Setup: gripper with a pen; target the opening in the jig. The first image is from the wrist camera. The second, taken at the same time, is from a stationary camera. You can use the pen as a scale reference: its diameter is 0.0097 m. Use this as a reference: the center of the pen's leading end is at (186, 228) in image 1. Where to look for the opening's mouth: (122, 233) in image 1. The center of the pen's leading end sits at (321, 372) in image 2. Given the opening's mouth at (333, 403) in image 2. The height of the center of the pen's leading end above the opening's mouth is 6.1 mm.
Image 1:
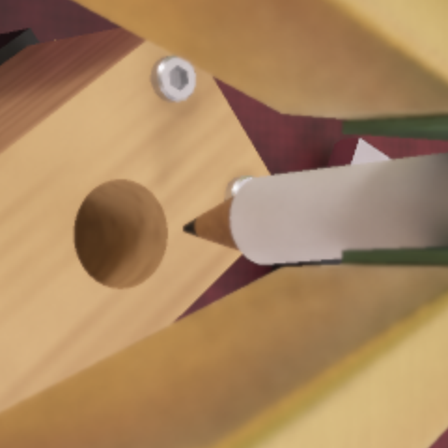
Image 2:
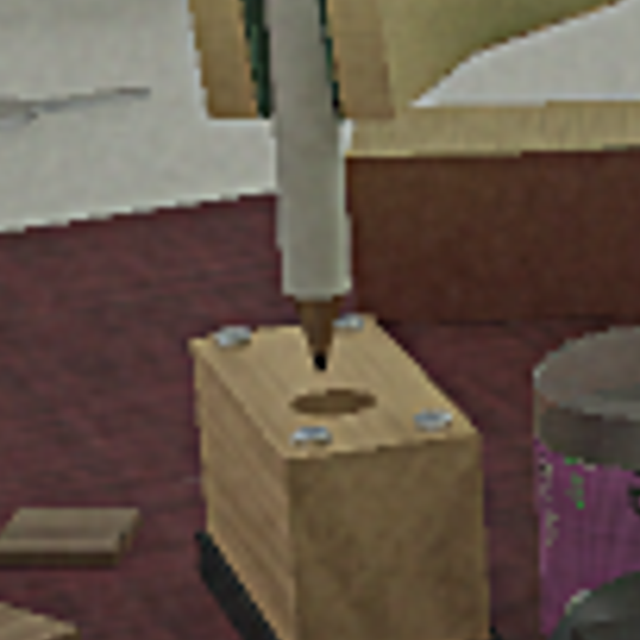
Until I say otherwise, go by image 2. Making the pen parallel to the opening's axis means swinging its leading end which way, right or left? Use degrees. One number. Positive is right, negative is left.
1

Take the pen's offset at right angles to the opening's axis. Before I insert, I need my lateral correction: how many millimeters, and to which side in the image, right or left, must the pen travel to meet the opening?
1 mm, right

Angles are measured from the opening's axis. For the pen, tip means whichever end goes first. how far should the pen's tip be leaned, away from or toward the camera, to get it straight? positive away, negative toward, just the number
-3°

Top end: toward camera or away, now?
toward

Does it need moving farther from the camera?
Yes.

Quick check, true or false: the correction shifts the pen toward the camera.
False
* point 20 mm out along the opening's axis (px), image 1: (233, 228)
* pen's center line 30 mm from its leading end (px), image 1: (376, 208)
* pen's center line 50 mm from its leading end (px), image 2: (303, 38)
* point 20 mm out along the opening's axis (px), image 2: (323, 272)
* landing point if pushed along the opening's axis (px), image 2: (324, 412)
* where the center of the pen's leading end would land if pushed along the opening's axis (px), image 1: (153, 230)

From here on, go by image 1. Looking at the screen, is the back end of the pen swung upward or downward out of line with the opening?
upward

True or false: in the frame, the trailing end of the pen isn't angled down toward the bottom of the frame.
True
